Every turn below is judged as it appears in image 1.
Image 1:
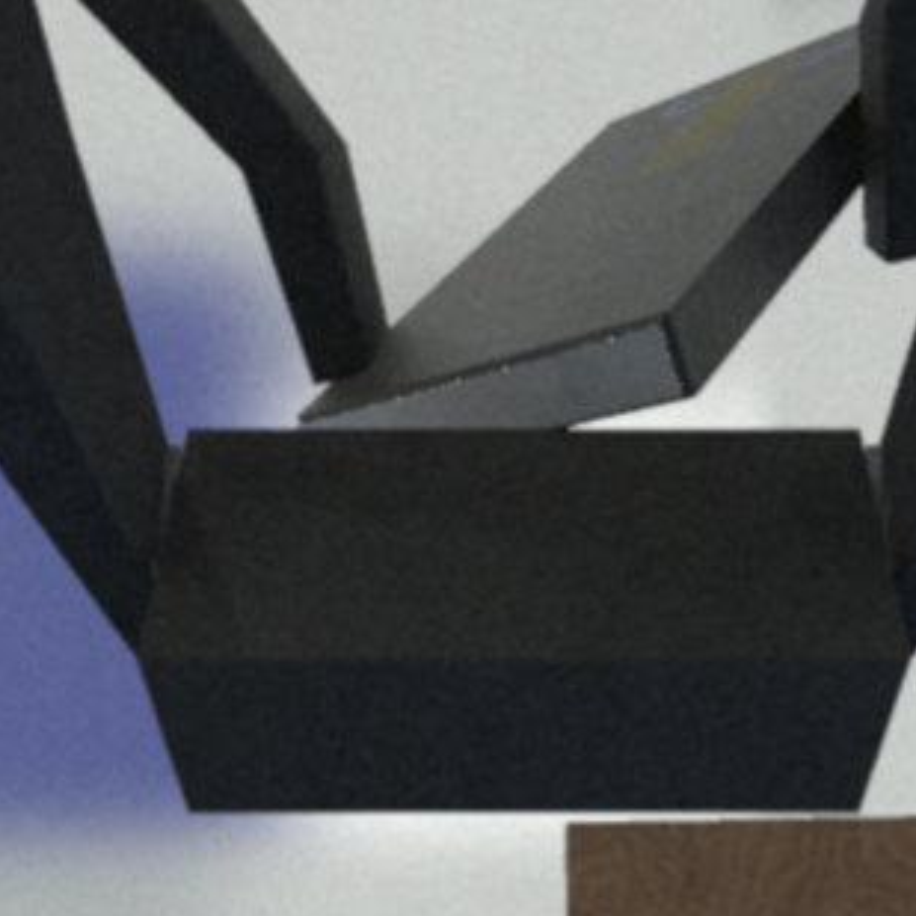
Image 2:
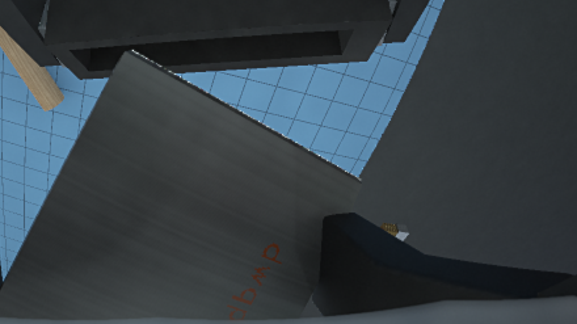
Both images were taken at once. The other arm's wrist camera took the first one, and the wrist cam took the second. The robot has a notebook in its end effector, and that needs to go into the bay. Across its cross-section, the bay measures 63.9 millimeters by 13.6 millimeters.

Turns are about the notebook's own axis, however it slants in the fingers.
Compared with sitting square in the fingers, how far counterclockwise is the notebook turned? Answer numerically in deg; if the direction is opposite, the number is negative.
14
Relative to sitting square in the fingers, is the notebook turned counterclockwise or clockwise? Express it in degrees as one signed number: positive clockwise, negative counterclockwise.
-14
